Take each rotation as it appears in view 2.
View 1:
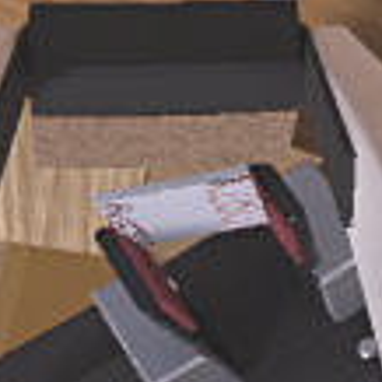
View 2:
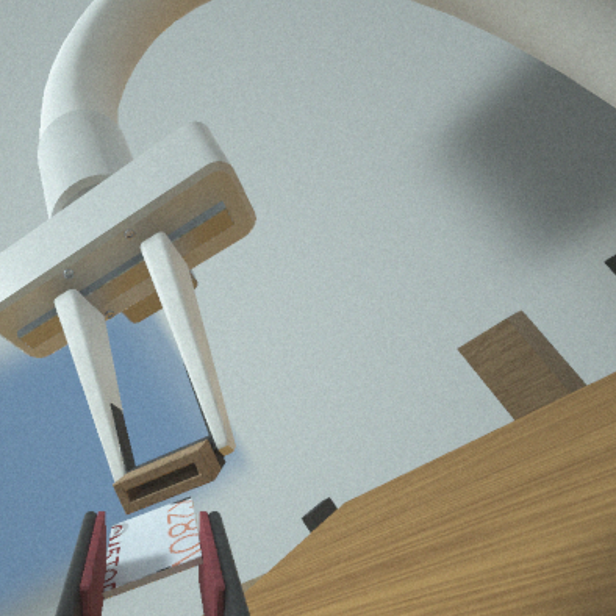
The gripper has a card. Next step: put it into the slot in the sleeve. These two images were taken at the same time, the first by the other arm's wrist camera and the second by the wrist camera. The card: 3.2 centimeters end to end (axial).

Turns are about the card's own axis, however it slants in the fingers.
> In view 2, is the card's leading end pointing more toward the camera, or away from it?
away
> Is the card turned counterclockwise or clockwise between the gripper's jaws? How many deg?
counterclockwise, 22 degrees
